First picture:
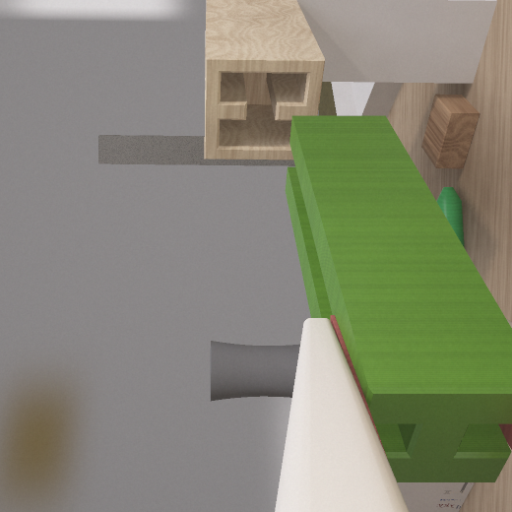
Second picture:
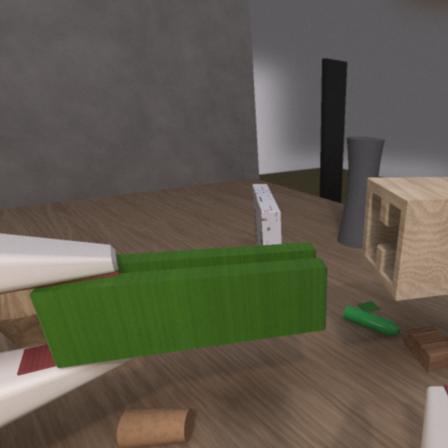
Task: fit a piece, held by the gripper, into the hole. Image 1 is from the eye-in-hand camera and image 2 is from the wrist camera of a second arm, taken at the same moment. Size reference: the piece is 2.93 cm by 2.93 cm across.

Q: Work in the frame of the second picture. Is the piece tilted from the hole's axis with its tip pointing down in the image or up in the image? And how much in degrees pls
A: 0°

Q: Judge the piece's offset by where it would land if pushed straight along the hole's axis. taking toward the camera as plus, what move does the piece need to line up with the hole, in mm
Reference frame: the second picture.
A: +9.2 mm

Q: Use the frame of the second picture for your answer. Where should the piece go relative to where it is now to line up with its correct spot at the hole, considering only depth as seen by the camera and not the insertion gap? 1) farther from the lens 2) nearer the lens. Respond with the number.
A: 2
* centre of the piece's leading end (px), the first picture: (332, 153)
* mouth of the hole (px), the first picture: (261, 112)
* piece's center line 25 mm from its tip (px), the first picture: (349, 199)
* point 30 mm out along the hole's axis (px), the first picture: (269, 155)
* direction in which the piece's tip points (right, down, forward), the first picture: [0.00, -0.53, 0.85]
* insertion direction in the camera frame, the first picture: [0.00, -0.53, 0.85]
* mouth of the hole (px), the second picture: (380, 235)
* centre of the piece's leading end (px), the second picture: (318, 284)
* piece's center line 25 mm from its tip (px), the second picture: (260, 290)
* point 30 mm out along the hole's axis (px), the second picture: (314, 239)
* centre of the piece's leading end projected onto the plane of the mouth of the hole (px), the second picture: (376, 278)
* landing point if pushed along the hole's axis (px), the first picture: (318, 114)

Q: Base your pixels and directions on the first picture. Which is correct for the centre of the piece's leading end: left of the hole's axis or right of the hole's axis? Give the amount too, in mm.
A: 20.0 mm right

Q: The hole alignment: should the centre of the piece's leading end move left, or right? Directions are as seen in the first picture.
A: left
